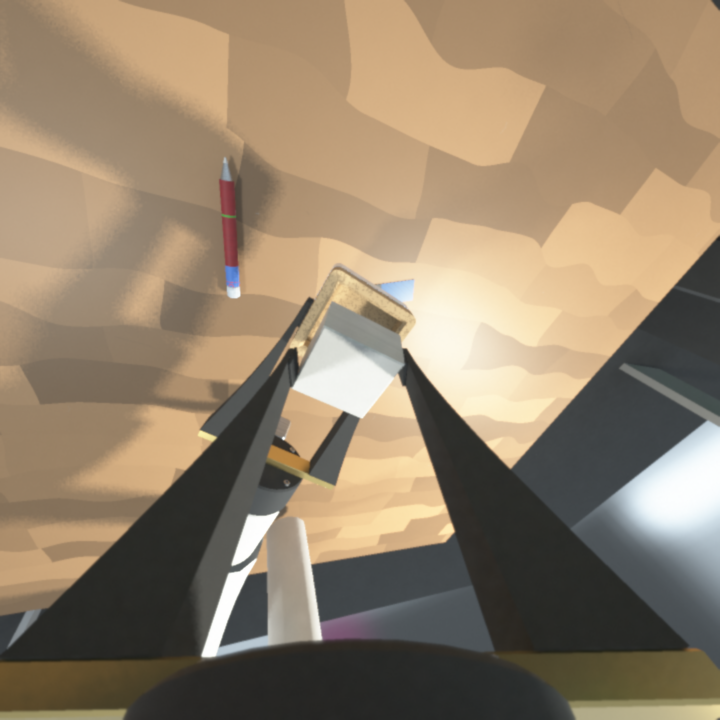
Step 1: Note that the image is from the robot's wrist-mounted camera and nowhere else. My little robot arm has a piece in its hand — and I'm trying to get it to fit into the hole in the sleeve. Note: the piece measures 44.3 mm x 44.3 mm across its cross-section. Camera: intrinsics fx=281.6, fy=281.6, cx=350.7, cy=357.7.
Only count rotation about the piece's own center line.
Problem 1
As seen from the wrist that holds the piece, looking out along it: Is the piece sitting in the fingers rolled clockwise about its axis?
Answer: yes
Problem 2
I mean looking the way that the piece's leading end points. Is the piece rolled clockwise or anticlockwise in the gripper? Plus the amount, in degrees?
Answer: clockwise, 27°
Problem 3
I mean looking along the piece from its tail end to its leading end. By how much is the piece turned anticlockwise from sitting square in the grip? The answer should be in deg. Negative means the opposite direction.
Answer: -27
